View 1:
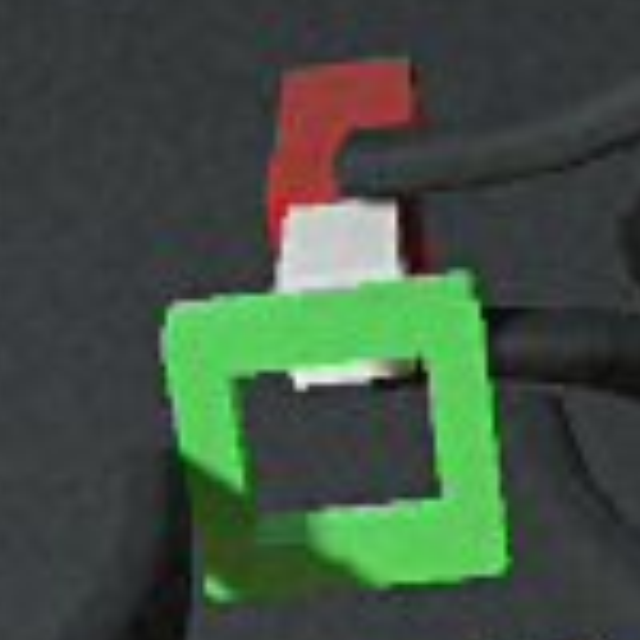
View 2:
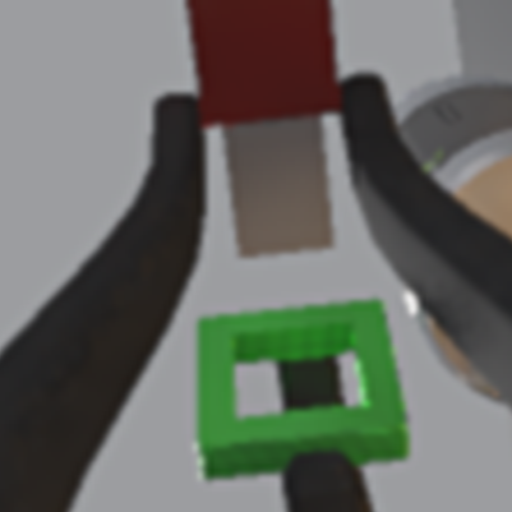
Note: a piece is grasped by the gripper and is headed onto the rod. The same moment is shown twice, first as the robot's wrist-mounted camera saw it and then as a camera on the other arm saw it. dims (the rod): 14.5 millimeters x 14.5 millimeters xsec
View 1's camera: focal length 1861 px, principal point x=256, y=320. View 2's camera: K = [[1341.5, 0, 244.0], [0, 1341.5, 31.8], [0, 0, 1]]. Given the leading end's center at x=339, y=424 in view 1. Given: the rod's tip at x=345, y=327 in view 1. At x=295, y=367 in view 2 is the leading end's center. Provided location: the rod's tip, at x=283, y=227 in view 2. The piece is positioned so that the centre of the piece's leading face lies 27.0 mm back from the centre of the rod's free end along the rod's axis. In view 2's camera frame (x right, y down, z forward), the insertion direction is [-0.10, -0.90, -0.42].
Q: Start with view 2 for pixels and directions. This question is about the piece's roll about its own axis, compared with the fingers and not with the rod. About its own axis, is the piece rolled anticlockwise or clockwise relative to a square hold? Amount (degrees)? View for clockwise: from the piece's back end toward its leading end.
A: 0 deg
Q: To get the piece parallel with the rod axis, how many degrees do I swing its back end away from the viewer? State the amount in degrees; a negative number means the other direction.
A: 0
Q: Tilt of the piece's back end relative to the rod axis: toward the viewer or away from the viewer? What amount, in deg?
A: 0 deg
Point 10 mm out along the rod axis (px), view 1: x=343, y=362
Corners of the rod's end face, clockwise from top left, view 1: x=277, y=278, x=398, y=265, x=411, y=374, x=294, y=386
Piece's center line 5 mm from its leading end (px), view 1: x=338, y=446
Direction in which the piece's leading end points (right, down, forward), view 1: [0.07, -0.41, 0.91]
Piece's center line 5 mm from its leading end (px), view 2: x=298, y=391
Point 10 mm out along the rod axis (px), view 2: x=289, y=280
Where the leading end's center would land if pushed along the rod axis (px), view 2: x=280, y=227
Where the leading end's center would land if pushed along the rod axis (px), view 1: x=344, y=322
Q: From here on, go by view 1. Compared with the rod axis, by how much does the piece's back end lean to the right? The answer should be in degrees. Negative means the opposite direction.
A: 0
